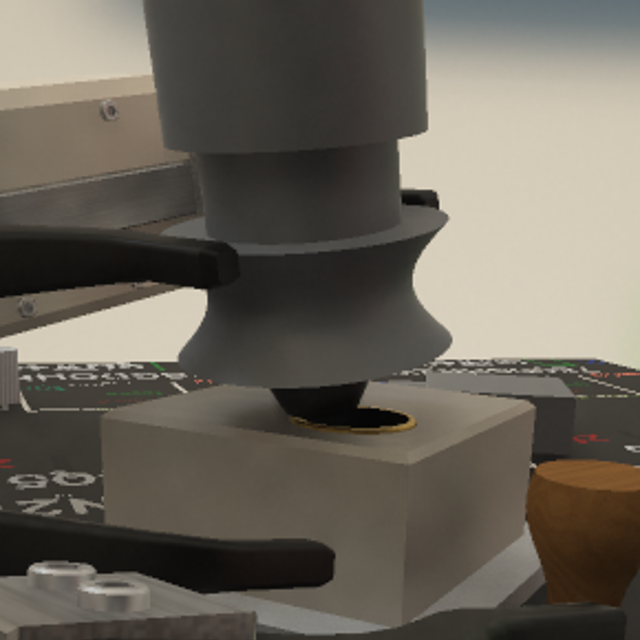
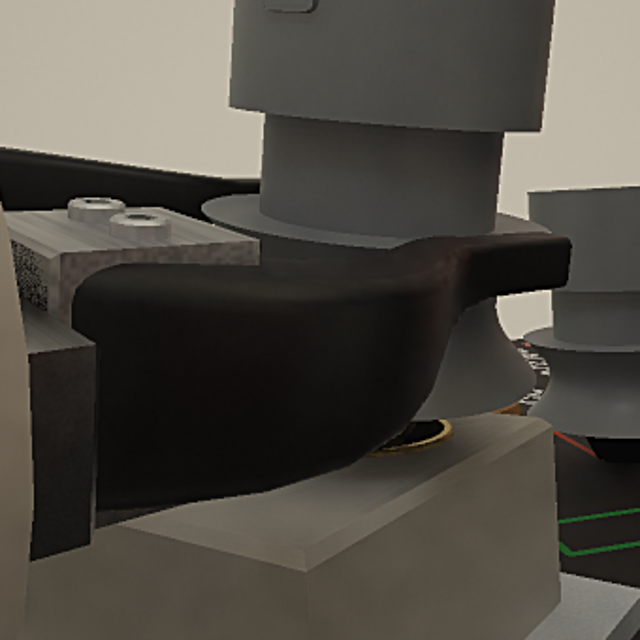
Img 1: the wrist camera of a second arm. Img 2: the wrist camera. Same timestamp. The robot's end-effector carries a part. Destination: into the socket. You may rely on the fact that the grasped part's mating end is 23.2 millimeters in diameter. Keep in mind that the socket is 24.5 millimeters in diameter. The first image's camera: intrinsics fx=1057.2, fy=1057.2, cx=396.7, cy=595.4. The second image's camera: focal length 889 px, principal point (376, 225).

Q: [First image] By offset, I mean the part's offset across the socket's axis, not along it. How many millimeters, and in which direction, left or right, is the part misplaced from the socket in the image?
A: 7 mm, left
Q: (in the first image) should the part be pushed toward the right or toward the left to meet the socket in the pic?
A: toward the right
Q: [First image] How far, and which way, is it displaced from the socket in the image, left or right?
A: 7 mm left
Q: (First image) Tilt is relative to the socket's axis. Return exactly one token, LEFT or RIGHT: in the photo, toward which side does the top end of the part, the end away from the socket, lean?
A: LEFT
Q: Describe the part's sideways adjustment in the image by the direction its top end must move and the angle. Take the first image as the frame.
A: Right, 6°
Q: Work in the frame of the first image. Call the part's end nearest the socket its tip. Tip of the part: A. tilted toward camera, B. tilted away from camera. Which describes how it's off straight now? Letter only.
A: B
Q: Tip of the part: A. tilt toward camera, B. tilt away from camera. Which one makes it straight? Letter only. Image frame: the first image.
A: A
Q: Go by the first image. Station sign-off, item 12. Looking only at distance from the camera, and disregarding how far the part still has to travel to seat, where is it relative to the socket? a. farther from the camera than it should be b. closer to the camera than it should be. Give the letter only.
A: a
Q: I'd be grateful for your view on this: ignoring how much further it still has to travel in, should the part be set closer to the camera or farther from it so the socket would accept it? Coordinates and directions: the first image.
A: closer
